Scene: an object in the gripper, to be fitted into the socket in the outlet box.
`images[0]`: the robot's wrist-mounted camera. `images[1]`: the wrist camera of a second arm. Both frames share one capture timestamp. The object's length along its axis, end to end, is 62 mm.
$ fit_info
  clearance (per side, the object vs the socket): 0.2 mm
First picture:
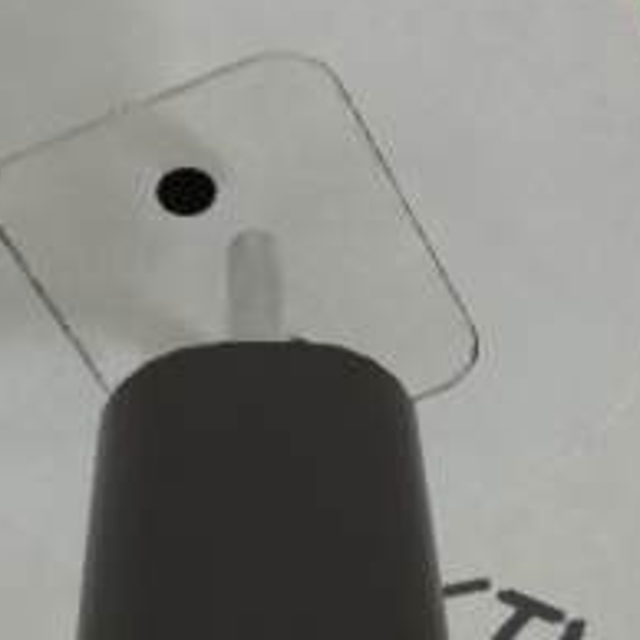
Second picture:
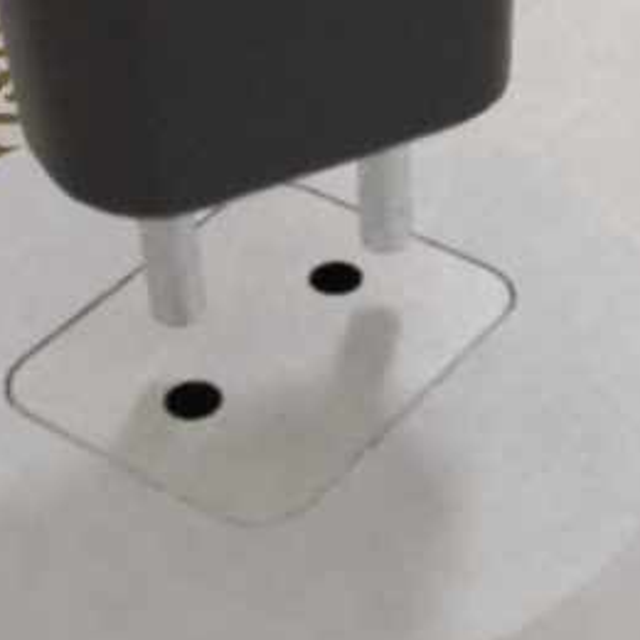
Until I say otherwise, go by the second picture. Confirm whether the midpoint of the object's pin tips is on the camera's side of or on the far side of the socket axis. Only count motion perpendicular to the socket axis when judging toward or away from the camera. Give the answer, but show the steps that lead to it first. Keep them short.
The second picture: tip at (285, 277), socket at (267, 336)
The first picture: tip at (254, 345), socket at (238, 277)
Let g be the gap along the axis, d the offset away from the second picture's camera, and s the offset to the right in the second picture
s ≈ 1.9 mm
In the second picture it looks 4.7 mm out along the axis: 0.76 g + 0.64 d - 0.01 s = 4.7
In the first picture it looks 1.2 mm across the axis (right is positive): 0.92 d - 0.4 s = 1.2
Solving: g = 4.4 mm, d = 2.1 mm
Final answer: far side

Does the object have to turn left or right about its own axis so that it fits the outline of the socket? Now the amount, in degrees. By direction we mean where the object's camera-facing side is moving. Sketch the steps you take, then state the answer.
Across its tip, its midline runs from (155, 323) to (407, 234)
Matched to the socket, that would run from (193, 354) to (368, 207)
So it's rolled about 25° left
Final answer: 25 degrees right

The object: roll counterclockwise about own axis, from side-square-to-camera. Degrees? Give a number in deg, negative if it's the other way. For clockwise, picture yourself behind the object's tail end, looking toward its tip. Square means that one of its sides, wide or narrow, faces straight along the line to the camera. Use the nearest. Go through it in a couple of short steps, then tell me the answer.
Across its tip, its midline runs from (155, 323) to (407, 234)
Square to the camera, that would run from (143, 286) to (424, 268)
So it's rolled about 24° counterclockwise
Final answer: +24

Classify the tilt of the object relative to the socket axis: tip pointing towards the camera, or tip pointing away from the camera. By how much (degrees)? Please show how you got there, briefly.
Tip at (285, 277)
20 mm back along its center line: (268, 61)
If it were straight, that would be at (267, 60)
The difference has a component of 1.2 px towards the camera
At about 7.43 px/mm, that's 1.2 / 7.43 = 0.2 mm
Its tail end leans asin(0.2 / 20) = 1° that way, so its tip points away from the camera
Final answer: 1 degree away
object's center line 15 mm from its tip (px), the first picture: (258, 521)
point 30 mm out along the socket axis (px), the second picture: (235, 6)
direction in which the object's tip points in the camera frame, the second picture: [-0.01, 0.65, 0.76]
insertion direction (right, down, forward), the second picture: [-0.01, 0.66, 0.75]
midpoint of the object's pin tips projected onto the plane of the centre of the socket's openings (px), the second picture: (288, 318)
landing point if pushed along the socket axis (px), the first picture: (253, 302)

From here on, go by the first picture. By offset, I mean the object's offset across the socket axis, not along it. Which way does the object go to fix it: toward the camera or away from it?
Toward the camera, 2.6 mm.

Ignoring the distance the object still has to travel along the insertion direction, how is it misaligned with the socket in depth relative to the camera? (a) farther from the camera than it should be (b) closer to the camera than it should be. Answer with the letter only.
a

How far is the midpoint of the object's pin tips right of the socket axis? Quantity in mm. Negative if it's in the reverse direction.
+1.2

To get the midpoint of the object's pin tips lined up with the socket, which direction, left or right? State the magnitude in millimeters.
1.2 mm left
